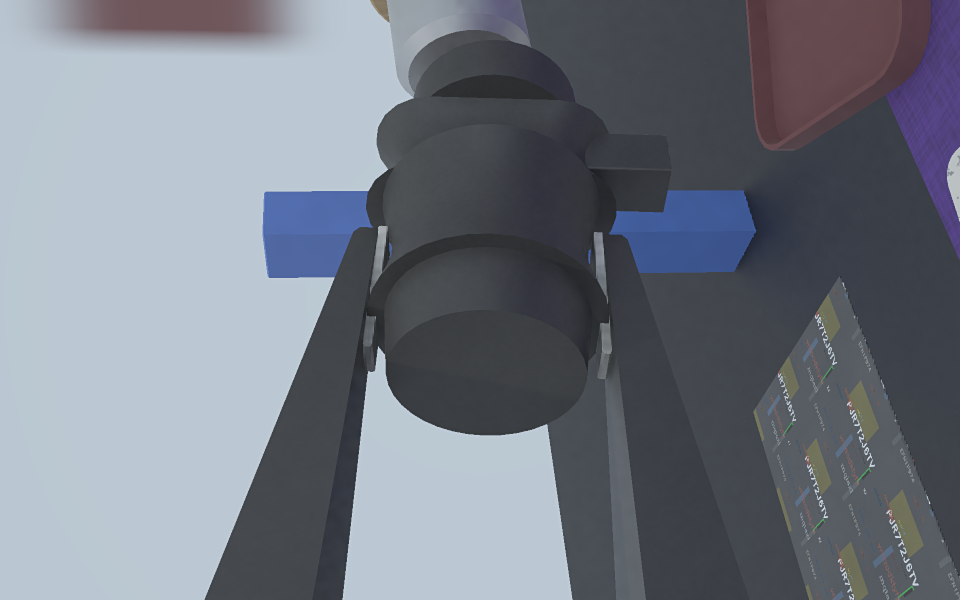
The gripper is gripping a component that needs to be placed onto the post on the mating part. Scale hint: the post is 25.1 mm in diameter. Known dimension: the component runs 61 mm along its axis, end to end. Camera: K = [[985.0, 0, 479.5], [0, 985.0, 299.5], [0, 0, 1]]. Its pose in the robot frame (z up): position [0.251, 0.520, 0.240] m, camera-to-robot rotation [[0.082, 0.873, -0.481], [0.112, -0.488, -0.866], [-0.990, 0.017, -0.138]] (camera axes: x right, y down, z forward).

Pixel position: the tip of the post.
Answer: x=465, y=71
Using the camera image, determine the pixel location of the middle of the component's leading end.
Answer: x=494, y=109
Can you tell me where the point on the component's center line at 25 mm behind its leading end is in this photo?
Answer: x=491, y=202
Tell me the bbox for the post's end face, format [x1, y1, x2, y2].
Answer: [408, 29, 522, 109]
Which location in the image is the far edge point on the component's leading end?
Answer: x=502, y=172
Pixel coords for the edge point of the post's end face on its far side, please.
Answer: x=473, y=108
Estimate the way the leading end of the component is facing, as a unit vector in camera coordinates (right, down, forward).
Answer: [0.03, -0.73, 0.68]
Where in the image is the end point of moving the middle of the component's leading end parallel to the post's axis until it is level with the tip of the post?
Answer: x=487, y=73
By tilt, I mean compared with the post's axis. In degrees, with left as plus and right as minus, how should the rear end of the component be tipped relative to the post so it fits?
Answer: -8°
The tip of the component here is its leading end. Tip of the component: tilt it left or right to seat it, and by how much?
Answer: Left by 8°
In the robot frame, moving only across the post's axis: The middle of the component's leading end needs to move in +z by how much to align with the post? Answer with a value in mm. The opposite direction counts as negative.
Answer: 4.0
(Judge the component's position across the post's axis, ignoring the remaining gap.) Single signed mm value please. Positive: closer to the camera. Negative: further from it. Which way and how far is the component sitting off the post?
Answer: -1.7
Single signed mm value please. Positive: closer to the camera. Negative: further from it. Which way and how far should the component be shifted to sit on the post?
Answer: 1.7
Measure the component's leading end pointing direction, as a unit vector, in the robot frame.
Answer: [-0.96, -0.23, -0.13]
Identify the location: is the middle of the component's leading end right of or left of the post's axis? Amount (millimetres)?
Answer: 3.8 mm right
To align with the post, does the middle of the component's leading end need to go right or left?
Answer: left
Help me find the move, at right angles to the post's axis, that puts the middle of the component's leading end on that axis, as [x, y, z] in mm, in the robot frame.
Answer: [0.3, 0.7, 4.0]
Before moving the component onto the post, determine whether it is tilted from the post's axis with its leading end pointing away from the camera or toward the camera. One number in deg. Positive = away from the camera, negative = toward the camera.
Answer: 16
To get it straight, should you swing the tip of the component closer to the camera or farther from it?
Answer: closer
